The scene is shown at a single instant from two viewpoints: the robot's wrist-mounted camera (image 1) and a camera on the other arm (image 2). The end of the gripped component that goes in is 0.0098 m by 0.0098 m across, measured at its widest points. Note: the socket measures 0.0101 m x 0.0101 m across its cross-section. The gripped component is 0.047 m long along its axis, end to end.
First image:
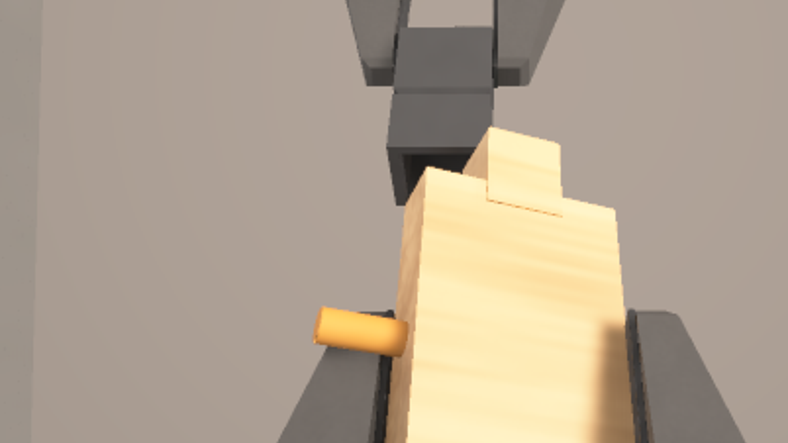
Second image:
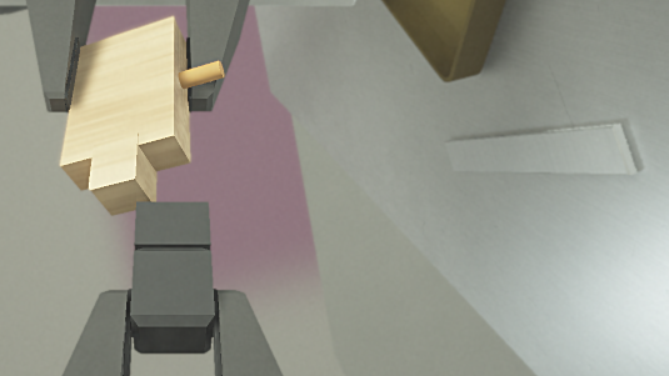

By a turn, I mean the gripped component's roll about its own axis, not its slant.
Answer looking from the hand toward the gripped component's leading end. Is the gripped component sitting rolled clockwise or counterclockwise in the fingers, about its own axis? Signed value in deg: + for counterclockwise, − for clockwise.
-21.9
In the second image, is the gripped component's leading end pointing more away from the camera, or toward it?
Toward
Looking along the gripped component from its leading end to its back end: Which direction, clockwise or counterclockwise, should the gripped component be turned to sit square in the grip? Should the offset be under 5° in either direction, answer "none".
Clockwise
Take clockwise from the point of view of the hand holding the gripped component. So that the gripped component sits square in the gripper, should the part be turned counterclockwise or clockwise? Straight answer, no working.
Counterclockwise
